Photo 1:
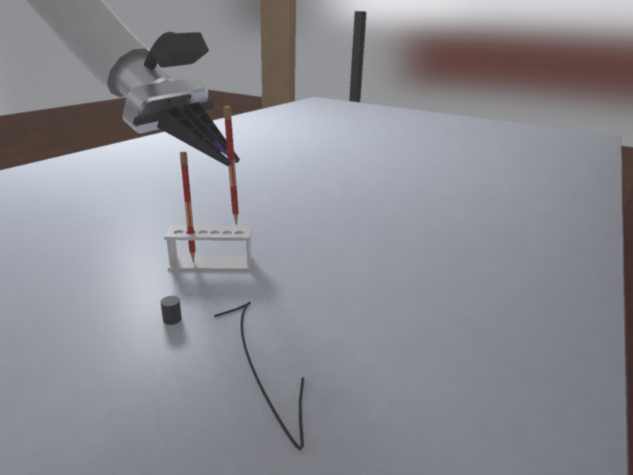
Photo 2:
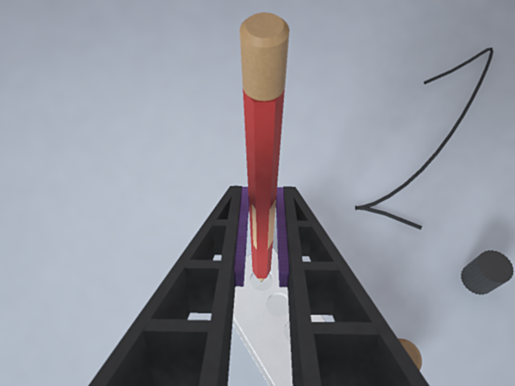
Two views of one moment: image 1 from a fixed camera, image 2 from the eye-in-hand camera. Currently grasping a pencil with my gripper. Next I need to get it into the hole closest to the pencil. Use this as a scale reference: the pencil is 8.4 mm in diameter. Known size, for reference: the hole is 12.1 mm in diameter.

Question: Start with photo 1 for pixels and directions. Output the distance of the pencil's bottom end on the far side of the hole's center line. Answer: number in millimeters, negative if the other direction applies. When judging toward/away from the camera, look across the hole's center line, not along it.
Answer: 2.7

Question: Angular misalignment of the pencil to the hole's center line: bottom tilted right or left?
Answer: Right

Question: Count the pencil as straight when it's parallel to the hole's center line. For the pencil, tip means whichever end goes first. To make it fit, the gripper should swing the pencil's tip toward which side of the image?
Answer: Left
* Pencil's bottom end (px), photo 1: x=236, y=225
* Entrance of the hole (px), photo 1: x=239, y=232
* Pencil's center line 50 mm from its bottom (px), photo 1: x=233, y=187
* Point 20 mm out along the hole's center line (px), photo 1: x=238, y=218
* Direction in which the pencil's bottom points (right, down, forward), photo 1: [0.00, 0.90, 0.44]
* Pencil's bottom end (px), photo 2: x=261, y=281
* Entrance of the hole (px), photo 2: x=261, y=279
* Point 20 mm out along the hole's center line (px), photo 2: x=261, y=265
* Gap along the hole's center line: 9.5 mm
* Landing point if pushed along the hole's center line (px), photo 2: x=261, y=287
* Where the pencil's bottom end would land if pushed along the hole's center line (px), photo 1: x=236, y=232
